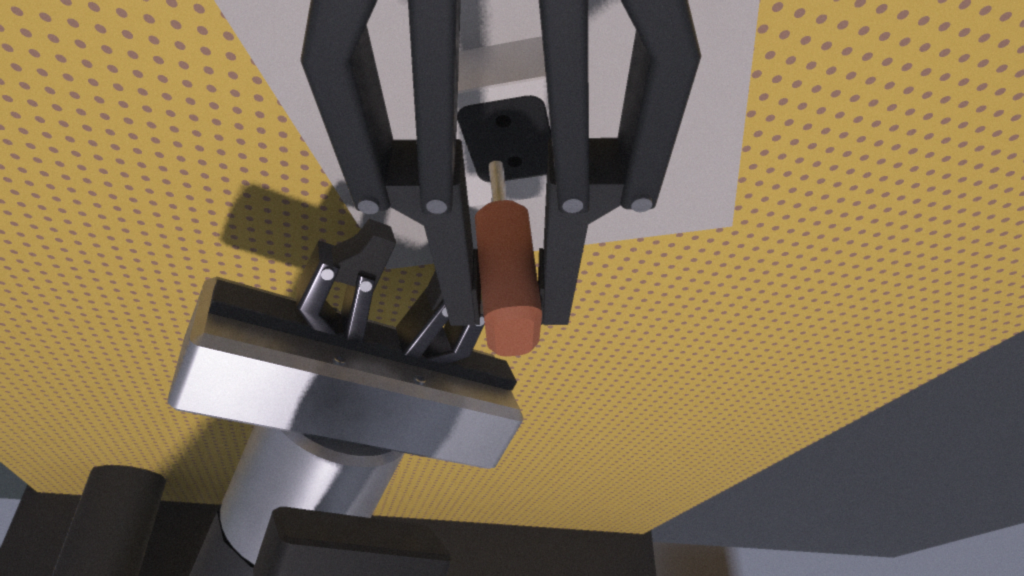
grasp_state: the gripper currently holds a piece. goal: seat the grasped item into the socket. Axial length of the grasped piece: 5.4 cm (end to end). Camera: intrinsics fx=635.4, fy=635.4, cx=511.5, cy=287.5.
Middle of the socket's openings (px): (509, 142)
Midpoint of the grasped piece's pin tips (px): (496, 181)
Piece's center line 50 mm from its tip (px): (512, 325)
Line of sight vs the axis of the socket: 43 degrees
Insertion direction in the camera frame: [0.00, -0.83, 0.56]
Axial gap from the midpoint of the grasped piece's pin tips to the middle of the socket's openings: 21.9 mm
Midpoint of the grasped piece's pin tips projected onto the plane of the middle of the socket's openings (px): (497, 133)
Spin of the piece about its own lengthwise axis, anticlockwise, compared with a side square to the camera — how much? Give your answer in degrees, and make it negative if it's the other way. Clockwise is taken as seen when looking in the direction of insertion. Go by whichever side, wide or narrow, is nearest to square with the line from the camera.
-2
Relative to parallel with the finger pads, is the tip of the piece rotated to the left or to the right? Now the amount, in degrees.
Left, 6 degrees
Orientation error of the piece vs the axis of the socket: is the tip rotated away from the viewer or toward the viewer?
Toward
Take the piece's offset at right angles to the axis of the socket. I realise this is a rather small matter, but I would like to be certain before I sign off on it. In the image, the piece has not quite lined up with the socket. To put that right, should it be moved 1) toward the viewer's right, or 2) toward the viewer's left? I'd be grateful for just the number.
1
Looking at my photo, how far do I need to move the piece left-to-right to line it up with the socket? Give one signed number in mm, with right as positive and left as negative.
+4.0 mm
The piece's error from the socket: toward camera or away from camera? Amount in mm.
Toward camera, 3.7 mm.
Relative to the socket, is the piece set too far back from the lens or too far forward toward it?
Too far forward toward the lens, 3.7 mm.
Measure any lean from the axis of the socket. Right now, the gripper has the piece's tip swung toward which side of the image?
Left
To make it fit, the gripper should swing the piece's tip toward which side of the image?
Right
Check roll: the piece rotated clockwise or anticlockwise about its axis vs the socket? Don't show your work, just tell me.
Clockwise
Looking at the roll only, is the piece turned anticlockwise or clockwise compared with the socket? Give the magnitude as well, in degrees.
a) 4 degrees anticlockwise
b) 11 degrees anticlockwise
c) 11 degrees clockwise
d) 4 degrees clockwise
c
